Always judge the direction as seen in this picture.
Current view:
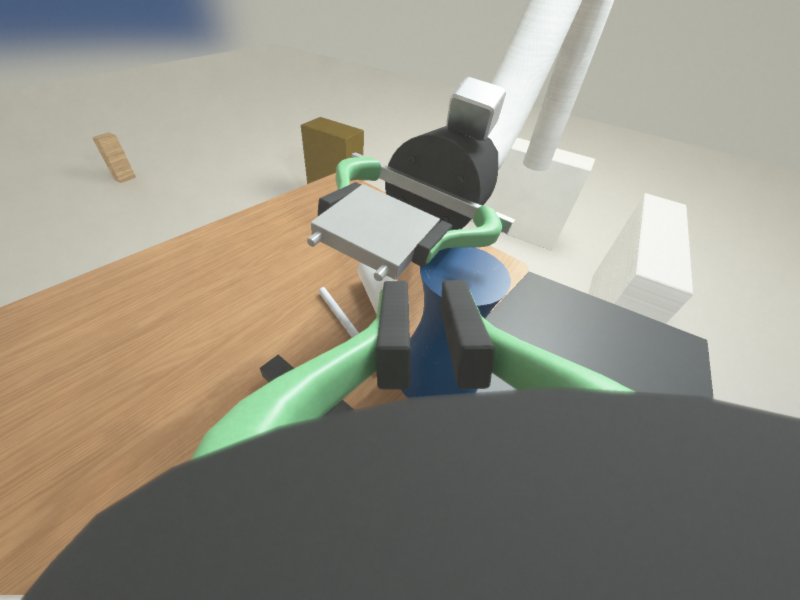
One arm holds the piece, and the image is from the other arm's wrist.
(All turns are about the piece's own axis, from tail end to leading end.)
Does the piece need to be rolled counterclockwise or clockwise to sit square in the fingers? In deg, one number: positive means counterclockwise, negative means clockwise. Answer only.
0
